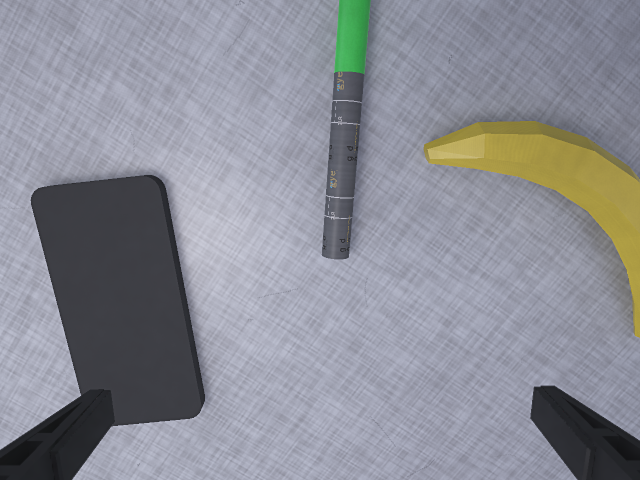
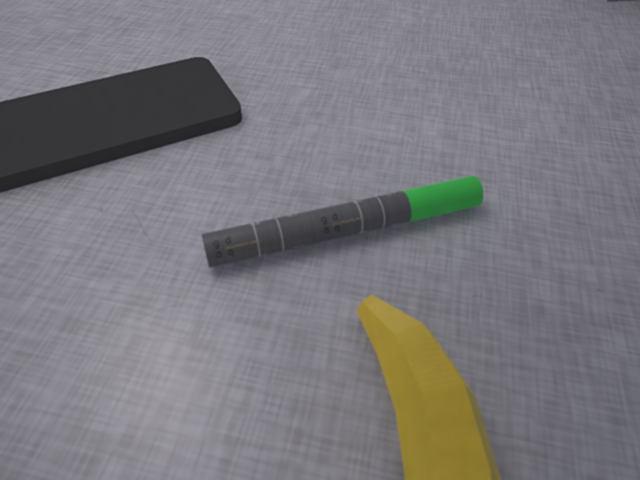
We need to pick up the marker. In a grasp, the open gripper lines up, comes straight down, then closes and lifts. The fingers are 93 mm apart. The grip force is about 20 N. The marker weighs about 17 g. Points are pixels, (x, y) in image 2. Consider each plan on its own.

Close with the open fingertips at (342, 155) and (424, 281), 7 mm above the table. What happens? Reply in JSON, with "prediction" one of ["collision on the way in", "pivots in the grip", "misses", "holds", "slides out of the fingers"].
{"prediction": "holds"}

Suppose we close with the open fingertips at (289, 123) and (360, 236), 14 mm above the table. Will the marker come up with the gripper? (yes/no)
no

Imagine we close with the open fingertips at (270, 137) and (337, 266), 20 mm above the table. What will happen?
The fingers miss it, and close on air.

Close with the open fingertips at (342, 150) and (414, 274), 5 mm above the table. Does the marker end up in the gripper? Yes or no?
Yes

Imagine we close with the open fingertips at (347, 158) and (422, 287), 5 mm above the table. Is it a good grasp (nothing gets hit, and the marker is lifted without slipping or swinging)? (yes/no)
yes

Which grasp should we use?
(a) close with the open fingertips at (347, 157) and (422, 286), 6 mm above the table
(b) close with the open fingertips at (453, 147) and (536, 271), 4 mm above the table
(a)
